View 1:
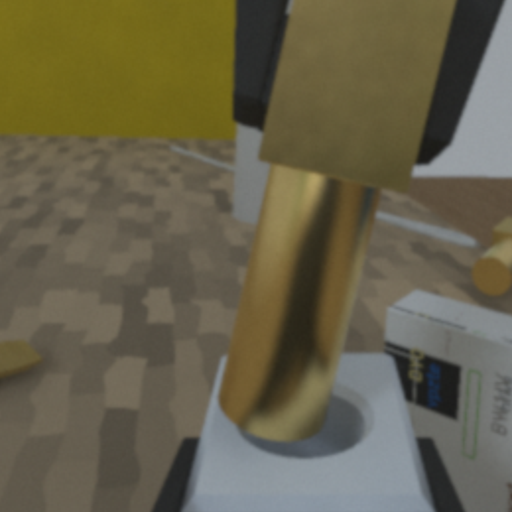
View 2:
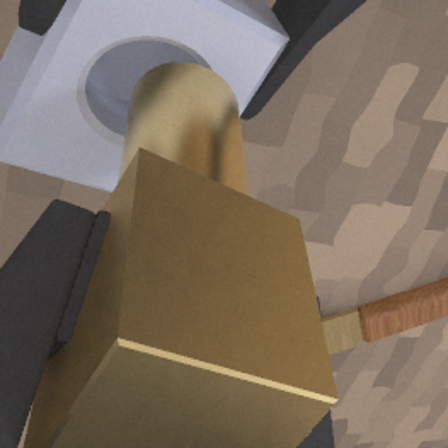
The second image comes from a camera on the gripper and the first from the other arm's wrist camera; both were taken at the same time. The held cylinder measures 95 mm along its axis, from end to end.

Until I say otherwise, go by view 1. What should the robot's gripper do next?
Tilt the held cylinder's back end 13° left, pivoting on its tip. Shift the held cylinder 6.8 mm right and 1.3 mm away from the camera. Then slide it straight in.
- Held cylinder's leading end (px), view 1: (271,405)
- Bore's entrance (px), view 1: (304,414)
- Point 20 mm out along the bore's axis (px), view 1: (304,322)
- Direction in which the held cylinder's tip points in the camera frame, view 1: [-0.22, 0.97, 0.09]
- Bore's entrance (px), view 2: (151,97)
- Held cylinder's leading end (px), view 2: (186,110)
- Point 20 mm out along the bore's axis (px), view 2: (169,148)
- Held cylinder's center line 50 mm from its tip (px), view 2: (184,237)
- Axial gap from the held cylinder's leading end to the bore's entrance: 2.8 mm
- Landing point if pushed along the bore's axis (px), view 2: (183,103)
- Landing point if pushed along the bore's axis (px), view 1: (271,418)
